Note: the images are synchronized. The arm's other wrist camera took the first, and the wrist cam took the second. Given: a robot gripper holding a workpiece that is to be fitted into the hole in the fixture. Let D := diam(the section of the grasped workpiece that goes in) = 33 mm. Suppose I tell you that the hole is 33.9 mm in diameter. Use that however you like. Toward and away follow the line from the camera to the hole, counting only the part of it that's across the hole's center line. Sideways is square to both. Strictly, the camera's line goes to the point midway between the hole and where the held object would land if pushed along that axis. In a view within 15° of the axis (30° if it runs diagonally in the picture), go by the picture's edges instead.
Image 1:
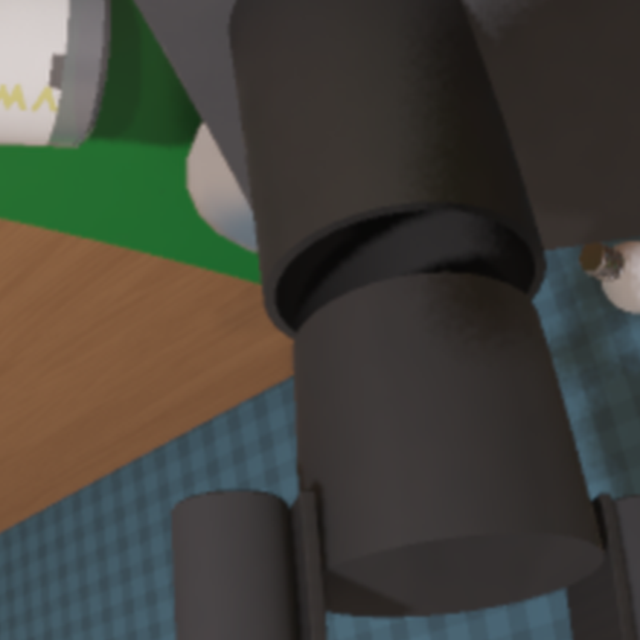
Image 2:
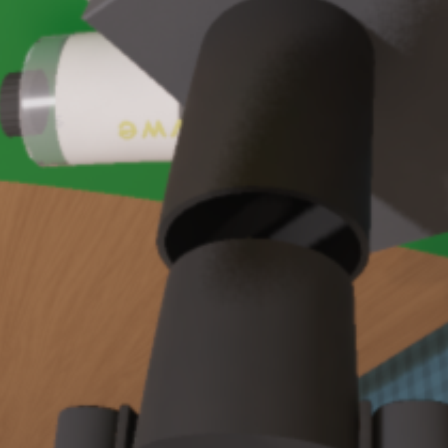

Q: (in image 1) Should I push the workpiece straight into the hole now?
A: Yes. It's lined up and straight, so push it straight in.
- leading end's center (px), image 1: (417, 342)
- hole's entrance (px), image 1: (406, 289)
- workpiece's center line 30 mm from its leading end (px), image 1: (452, 578)
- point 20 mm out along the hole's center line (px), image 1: (431, 433)
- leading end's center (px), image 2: (260, 291)
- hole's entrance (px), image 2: (262, 252)
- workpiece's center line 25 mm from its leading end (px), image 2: (249, 435)
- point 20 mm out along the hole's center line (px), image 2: (252, 359)
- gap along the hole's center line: 7.5 mm
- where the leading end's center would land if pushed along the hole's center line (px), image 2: (263, 253)
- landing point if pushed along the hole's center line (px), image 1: (407, 290)

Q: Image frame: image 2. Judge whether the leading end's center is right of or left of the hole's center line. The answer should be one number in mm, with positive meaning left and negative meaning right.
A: -0.3
